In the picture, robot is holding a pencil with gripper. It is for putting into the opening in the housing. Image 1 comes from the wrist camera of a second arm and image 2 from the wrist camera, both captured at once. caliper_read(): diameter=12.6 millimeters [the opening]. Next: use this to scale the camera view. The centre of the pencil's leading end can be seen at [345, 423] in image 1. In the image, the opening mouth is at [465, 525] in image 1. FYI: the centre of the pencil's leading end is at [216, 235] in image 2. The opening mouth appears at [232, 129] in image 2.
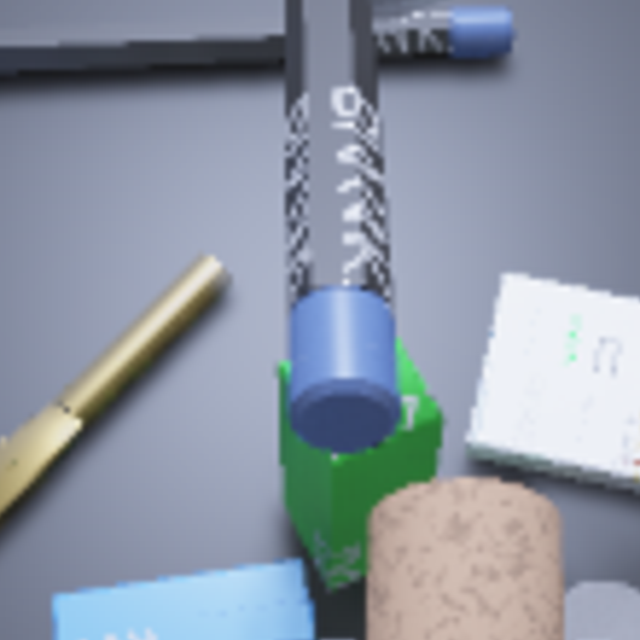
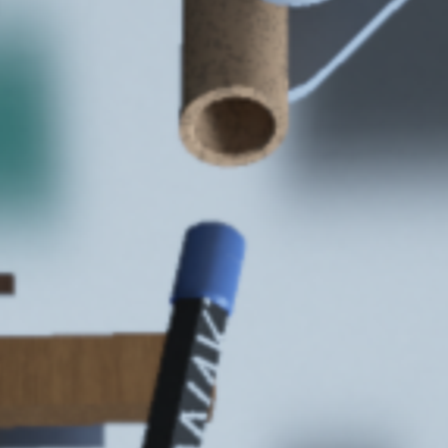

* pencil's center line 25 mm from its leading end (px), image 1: [337, 245]
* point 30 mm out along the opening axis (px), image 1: [465, 259]
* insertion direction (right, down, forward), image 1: [0.00, 0.85, -0.53]
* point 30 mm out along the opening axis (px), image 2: [232, 297]
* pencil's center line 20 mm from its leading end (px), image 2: [192, 344]
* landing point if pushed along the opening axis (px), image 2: [216, 178]
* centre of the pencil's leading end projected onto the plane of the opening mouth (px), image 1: [340, 530]

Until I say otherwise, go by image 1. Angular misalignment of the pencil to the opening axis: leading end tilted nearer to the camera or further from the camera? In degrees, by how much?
10 deg nearer

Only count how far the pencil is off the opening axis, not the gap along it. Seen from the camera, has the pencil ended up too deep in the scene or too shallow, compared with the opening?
Too deep

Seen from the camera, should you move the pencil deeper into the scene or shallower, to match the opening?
Shallower

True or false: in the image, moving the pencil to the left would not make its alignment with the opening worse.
False

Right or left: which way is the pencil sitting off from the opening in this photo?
left

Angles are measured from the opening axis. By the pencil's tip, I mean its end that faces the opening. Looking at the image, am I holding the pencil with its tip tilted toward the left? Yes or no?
No

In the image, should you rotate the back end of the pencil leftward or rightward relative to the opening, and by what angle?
Rightward, 4°

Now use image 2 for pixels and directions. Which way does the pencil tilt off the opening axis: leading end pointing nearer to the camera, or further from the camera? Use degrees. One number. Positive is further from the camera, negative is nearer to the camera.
-3

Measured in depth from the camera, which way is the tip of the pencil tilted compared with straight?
Toward the camera
